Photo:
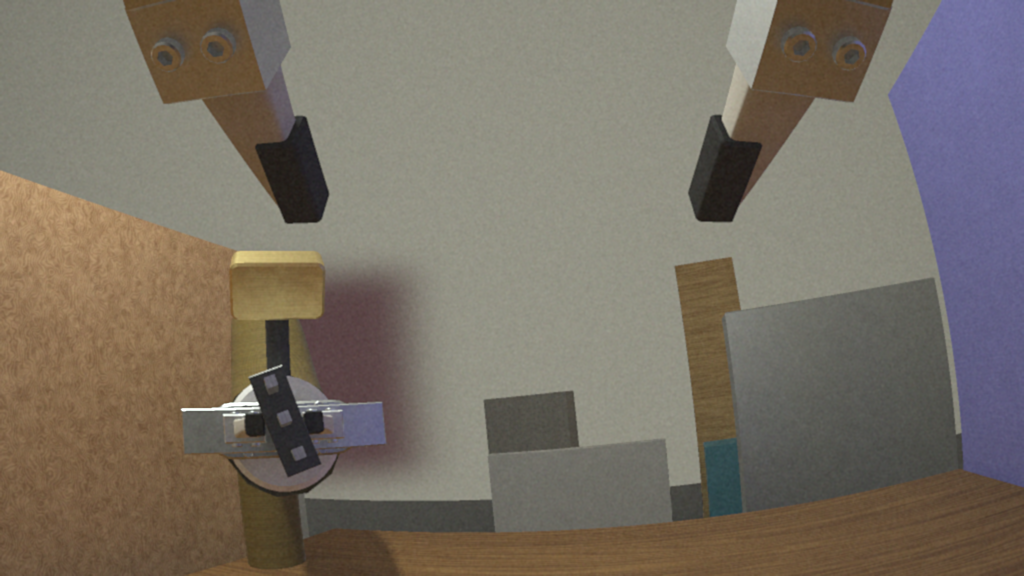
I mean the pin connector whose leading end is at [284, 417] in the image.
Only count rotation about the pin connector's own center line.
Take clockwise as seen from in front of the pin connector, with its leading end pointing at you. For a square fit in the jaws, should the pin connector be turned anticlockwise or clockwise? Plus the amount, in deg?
clockwise, 18°
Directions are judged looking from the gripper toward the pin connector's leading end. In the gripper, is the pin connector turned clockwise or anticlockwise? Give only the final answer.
clockwise
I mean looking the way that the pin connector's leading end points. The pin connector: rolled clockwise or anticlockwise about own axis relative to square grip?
clockwise
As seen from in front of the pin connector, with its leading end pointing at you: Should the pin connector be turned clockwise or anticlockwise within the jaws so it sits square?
clockwise
